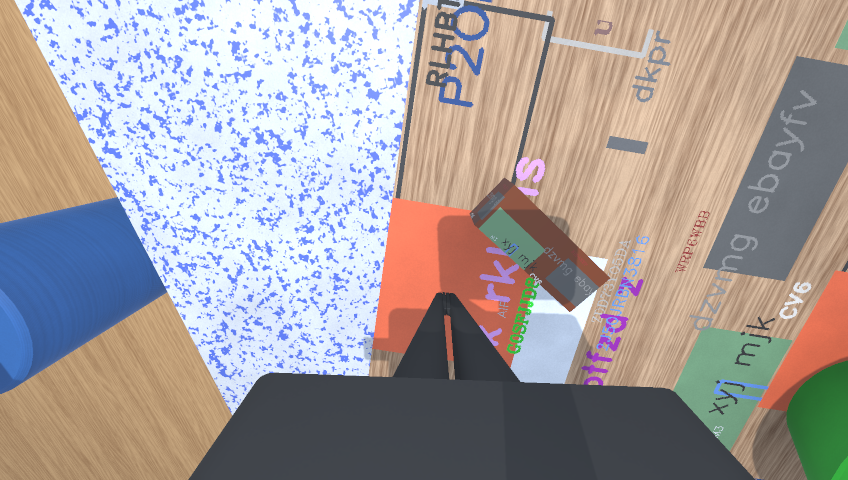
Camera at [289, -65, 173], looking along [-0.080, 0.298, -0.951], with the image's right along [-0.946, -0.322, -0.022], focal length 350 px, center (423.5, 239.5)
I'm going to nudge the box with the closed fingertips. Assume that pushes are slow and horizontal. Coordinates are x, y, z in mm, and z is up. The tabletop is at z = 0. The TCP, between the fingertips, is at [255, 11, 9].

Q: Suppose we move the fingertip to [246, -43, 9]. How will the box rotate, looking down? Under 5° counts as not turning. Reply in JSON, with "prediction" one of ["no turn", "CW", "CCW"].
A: {"prediction": "CW"}

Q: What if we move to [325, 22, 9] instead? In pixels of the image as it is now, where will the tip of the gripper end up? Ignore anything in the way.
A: [308, 271]

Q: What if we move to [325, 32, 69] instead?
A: [245, 363]
